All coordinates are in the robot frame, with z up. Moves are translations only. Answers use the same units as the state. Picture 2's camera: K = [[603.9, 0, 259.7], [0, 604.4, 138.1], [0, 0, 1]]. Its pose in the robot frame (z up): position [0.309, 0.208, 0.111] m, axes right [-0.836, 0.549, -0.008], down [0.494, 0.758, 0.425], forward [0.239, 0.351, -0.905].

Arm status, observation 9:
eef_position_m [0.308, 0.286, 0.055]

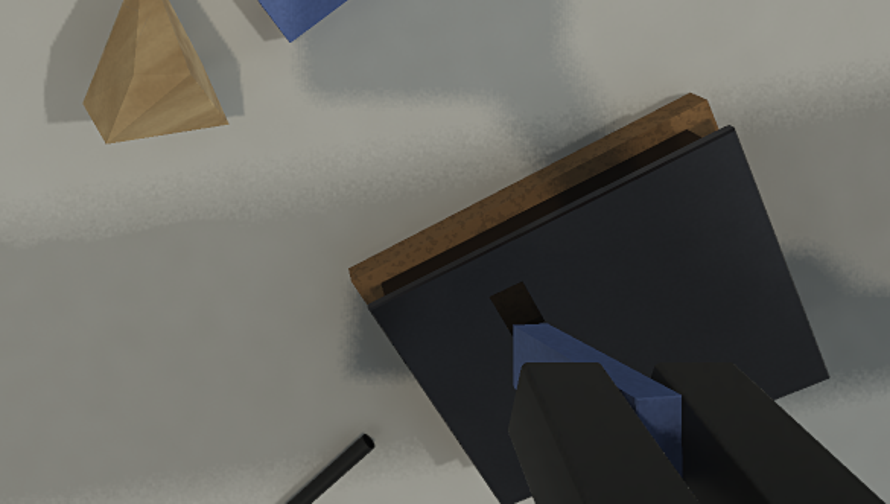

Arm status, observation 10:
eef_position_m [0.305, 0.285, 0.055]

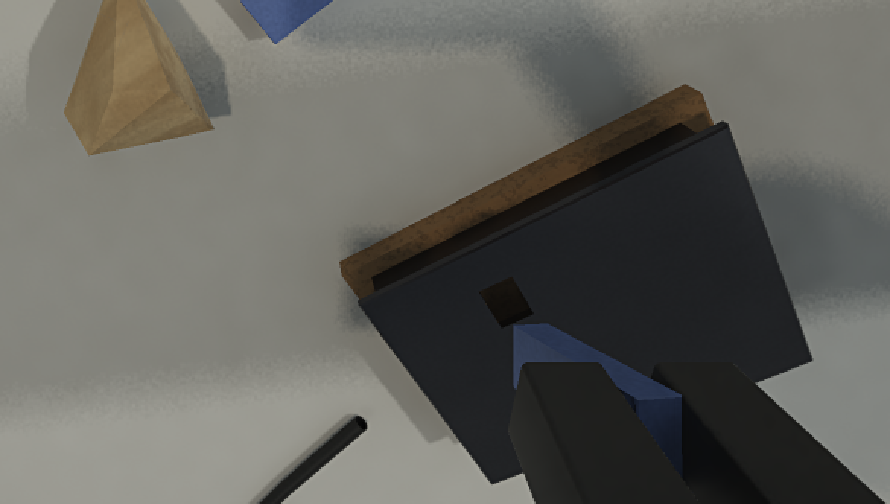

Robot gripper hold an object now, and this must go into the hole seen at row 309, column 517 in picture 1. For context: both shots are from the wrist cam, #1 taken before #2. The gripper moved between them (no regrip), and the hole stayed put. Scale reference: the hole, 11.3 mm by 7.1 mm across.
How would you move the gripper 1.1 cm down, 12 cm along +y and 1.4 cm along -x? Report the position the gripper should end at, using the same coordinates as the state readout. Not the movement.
[0.291, 0.405, 0.044]
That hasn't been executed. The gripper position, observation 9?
[0.308, 0.286, 0.055]
